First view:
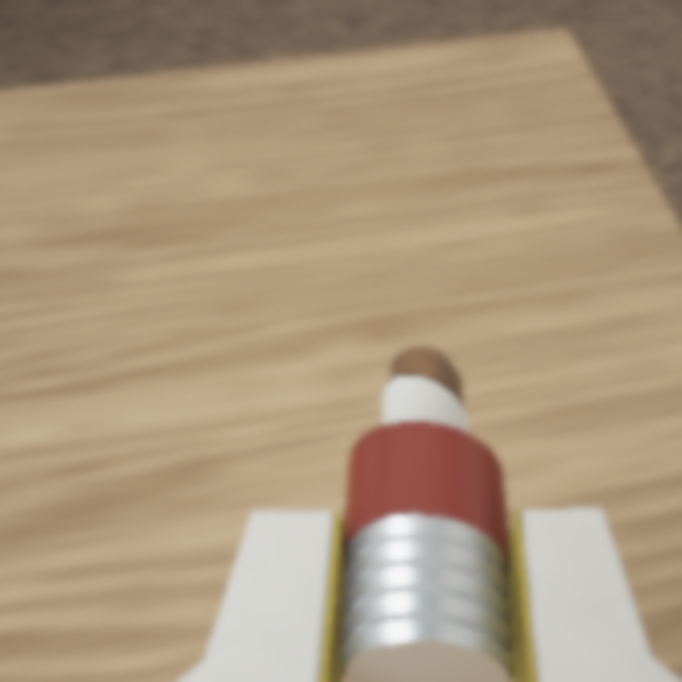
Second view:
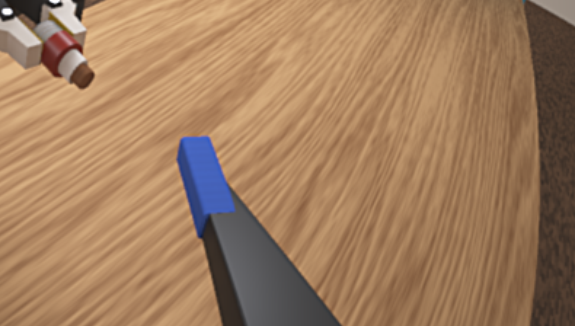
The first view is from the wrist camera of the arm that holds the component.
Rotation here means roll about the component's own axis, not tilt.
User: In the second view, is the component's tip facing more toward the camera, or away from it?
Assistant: Toward

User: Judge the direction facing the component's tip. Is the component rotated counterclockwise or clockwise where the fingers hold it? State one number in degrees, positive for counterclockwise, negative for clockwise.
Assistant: -30

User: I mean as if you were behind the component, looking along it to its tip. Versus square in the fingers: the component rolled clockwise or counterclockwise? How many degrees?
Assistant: Counterclockwise, 30°
